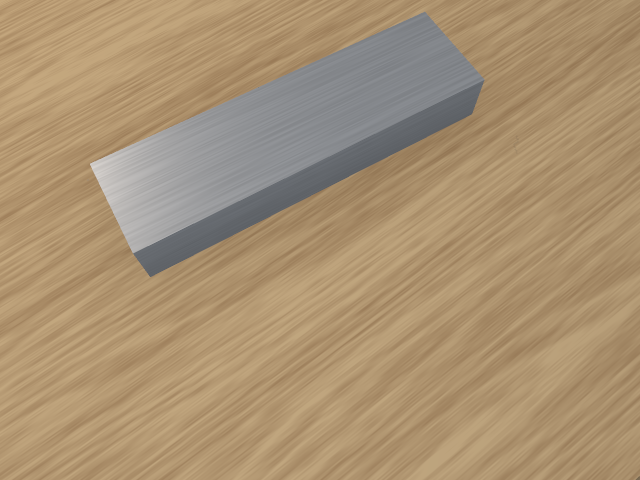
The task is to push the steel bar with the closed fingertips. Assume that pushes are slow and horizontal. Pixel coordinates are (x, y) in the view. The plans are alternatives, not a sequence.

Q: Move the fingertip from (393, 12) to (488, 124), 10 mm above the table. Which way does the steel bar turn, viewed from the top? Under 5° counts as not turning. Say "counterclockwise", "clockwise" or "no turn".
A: clockwise

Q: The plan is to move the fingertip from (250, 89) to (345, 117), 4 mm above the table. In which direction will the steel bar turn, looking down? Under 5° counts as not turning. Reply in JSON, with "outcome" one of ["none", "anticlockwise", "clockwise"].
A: {"outcome": "clockwise"}

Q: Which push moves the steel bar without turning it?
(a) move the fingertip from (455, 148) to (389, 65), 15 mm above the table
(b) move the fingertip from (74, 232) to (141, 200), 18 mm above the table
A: (b)

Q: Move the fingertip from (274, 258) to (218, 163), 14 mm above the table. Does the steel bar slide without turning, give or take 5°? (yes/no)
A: no

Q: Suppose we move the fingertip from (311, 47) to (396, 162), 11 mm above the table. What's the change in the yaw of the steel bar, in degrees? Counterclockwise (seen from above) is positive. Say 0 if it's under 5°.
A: -42

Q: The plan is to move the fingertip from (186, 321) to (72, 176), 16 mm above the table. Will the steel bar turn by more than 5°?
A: Yes.

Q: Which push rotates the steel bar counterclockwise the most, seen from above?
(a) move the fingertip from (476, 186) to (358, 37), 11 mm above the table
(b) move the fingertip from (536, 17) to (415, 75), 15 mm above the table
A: (a)
